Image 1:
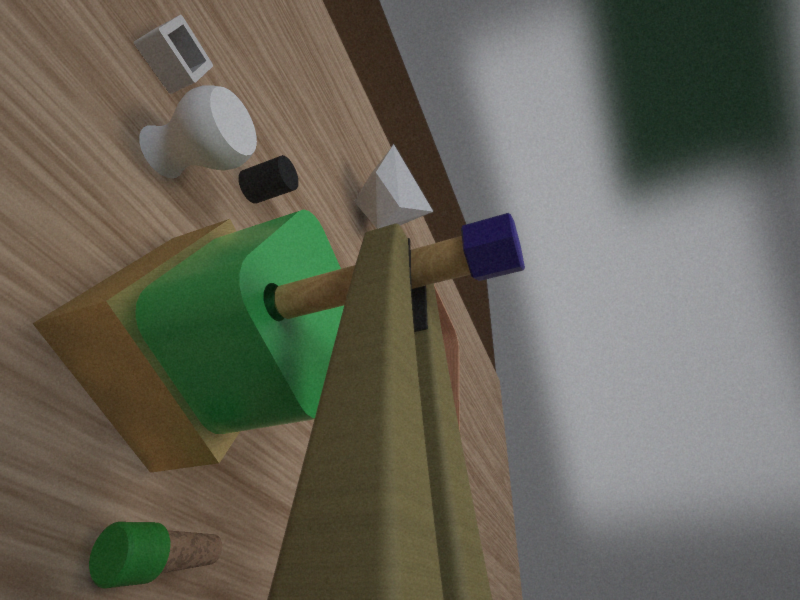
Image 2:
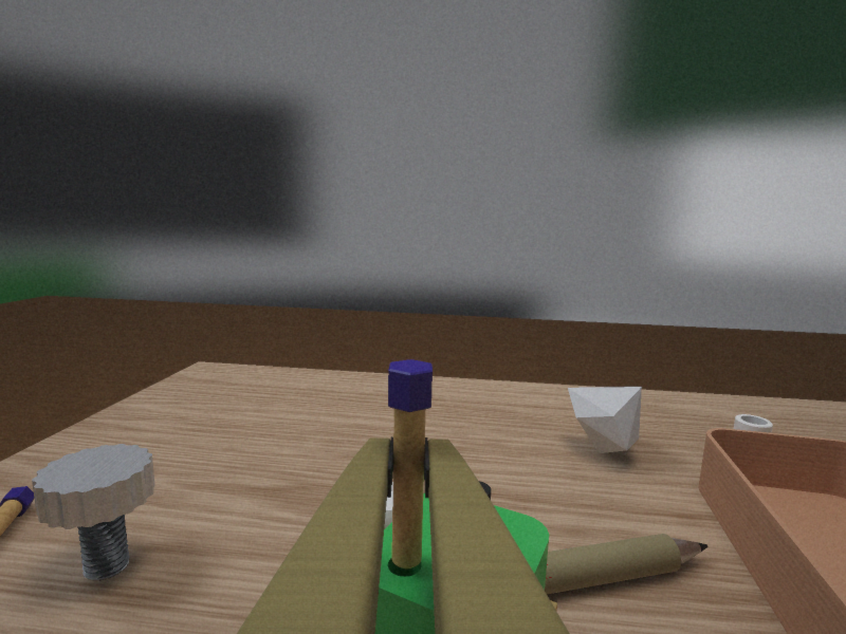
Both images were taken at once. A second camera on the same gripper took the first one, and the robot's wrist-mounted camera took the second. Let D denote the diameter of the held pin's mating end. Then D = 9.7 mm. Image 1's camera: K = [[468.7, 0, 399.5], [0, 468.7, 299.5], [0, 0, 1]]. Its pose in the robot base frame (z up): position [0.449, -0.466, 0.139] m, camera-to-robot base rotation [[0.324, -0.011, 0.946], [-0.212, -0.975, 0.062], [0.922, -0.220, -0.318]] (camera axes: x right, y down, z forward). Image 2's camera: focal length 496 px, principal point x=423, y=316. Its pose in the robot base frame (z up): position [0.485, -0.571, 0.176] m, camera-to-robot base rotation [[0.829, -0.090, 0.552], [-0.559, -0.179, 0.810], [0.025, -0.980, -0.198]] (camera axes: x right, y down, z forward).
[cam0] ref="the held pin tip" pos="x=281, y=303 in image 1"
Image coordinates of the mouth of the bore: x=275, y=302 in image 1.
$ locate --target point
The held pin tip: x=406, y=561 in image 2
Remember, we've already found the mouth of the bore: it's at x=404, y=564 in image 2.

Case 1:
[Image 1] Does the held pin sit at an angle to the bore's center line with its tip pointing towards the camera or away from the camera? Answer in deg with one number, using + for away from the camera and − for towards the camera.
0.0

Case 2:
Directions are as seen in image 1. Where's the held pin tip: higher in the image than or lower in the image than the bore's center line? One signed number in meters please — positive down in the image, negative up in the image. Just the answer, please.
0.0007

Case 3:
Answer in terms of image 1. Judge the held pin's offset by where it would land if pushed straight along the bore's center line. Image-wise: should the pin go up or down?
Up
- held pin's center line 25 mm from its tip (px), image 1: x=360, y=282
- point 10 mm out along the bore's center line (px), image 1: x=306, y=294
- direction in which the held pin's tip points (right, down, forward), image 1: [-0.92, 0.22, 0.32]
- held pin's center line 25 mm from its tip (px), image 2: x=408, y=491
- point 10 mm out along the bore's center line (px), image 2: x=405, y=537
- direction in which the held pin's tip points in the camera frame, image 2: [-0.03, 0.98, 0.20]
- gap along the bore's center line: 0.0015 m
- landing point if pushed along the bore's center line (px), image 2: x=406, y=565
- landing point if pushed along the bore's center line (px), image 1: x=276, y=304

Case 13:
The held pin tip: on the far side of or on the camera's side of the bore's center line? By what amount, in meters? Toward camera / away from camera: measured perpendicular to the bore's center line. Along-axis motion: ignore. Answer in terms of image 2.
0.0004 m to the camera's side
